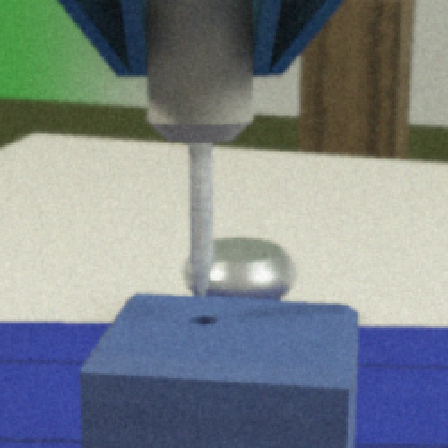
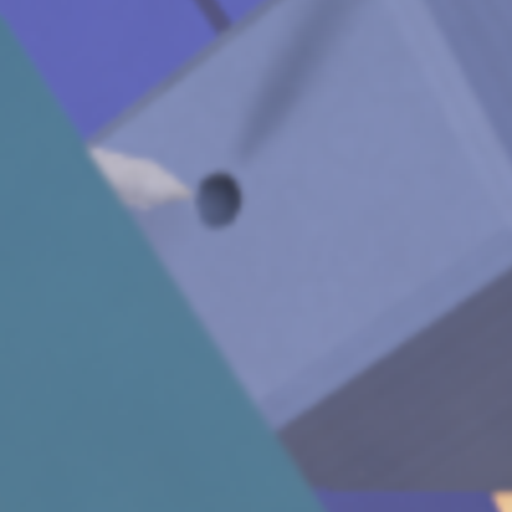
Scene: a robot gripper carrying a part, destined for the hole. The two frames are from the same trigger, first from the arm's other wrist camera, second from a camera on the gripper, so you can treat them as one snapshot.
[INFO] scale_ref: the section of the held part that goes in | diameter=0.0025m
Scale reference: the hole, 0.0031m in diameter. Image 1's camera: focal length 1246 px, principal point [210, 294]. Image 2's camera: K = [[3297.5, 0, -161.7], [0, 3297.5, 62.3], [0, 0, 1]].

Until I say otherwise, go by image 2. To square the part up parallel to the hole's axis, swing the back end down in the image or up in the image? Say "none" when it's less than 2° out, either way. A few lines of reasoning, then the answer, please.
Leading end at [190, 194]
10 mm back along its center line: [70, 166]
If it were straight, that would be at [81, 180]
The difference has a component of 12.7 px up in the image
At about 18.76 px/mm, that's 12.7 / 18.76 = 0.7 mm
Its back end leans asin(0.7 / 10) = 4° that way, so its leading end points down in the image
Answer: down
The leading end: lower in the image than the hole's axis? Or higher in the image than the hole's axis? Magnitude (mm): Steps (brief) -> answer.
Leading end at [190, 194], hole at [215, 199]
Gap along the axis ≈ 2.3 mm
Pushed straight in, it lands at [213, 197]
Its miss has a component of 1.5 px up in the image
Scale that way ≈ 17.87 px/mm
Offset = 1.5 / 17.87 = 0.1 mm
Answer: 0.1 mm higher
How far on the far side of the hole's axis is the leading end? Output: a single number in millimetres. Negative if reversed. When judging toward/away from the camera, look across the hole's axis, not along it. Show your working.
Image 2: leading end at [190, 194], hole at [215, 199]
Image 1: leading end at [202, 298], hole at [202, 318]
Let g be the gap along the axis, d the offset away from image 2's camera, and s the offset downward in image 2
s ≈ -0.1 mm
In image 2 it looks 1.4 mm out along the axis: 0.57 g + 0.82 d = 1.4
In image 1 it looks 2.2 mm out along the axis: 0.94 g + 0.26 d - 0.23 s = 2.2
Solving: g = 2.3 mm, d = 0.1 mm
Answer: 0.1
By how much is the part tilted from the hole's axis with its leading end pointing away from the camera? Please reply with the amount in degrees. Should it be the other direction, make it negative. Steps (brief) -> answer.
If it were straight, the part would be seen about 35° from end-on
It's seen about 41° from end-on
Its back end leans 41 - 35 = 6° away from the camera, so its leading end points towards the camera
Answer: -6
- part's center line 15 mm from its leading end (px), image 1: [200, 155]
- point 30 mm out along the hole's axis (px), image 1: [202, 30]
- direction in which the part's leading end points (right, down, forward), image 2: [0.71, 0.18, 0.68]
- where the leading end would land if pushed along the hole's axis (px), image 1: [202, 318]
